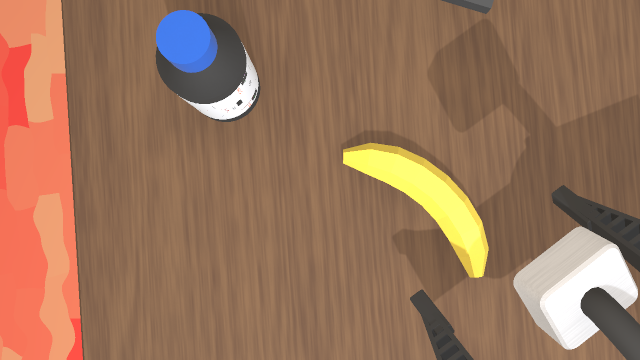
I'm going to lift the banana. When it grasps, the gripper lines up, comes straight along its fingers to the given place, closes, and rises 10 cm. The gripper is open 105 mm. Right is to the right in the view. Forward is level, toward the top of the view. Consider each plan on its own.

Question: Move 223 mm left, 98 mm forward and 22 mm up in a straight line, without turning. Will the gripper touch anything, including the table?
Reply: Yes

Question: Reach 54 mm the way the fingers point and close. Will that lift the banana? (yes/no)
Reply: yes

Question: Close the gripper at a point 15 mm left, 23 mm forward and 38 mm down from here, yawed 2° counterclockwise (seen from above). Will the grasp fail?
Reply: No.

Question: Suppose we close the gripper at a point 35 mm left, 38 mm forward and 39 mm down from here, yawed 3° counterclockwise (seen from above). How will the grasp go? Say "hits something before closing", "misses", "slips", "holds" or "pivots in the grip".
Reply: holds

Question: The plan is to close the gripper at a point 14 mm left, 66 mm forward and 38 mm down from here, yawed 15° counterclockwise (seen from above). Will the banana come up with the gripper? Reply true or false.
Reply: true

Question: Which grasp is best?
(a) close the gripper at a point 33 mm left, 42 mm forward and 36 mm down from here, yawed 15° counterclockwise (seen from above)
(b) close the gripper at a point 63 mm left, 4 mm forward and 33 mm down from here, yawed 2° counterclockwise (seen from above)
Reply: (a)
